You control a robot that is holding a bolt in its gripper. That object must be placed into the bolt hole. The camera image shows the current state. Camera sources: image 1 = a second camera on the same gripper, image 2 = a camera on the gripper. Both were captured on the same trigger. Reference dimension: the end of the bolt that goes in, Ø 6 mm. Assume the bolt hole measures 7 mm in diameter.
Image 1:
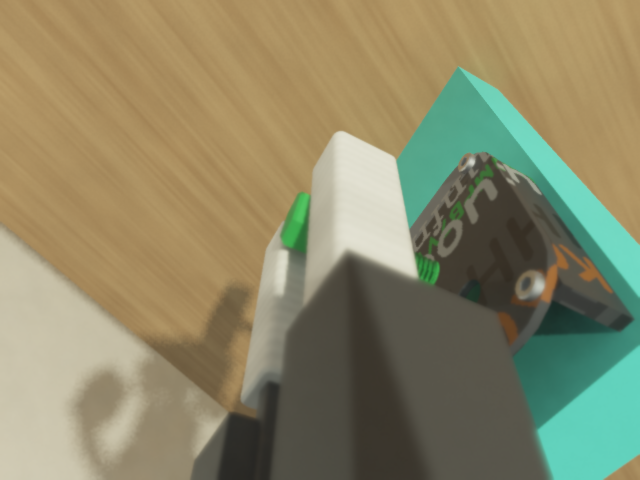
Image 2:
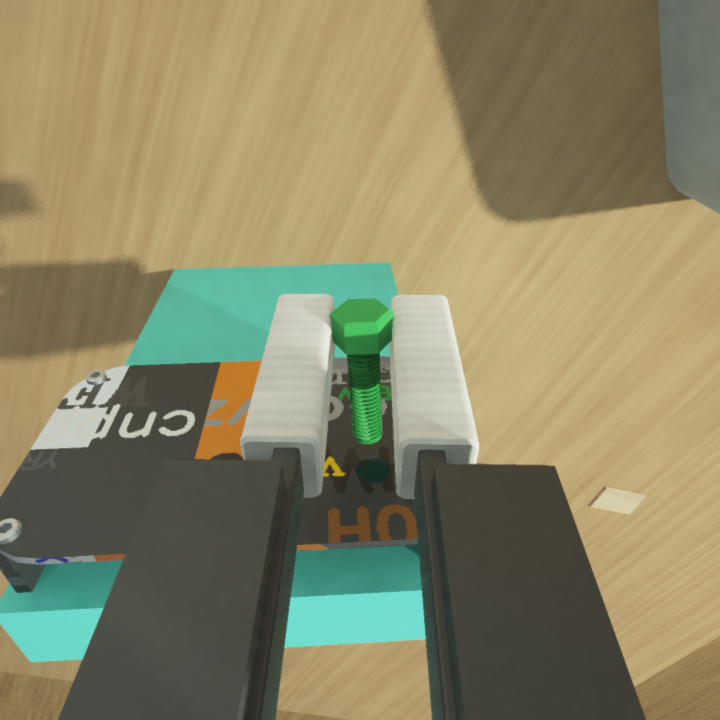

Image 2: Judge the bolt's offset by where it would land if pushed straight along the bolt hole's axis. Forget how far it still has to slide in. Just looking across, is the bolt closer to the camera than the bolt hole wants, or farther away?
farther away
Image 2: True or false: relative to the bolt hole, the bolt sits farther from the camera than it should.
True
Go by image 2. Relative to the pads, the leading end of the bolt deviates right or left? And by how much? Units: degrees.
right, 3 degrees
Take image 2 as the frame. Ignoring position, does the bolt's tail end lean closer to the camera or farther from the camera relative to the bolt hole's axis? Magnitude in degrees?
farther, 1 degree
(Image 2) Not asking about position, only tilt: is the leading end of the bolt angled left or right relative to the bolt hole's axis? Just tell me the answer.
right
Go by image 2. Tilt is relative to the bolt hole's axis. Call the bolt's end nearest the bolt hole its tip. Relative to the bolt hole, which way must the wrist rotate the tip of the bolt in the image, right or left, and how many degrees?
Left, 3 degrees
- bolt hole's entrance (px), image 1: (467, 297)
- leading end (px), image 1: (430, 276)
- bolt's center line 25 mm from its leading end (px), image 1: (306, 222)
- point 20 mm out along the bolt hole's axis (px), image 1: (371, 252)
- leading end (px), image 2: (367, 434)
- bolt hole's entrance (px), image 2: (373, 469)
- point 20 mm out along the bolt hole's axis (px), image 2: (374, 392)
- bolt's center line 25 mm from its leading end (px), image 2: (361, 326)
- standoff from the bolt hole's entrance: 7 mm
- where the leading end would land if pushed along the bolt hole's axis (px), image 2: (367, 458)
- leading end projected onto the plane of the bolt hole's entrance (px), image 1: (461, 290)
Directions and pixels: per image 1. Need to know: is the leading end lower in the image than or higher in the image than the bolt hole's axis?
higher
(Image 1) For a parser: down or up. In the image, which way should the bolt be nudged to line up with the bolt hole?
down
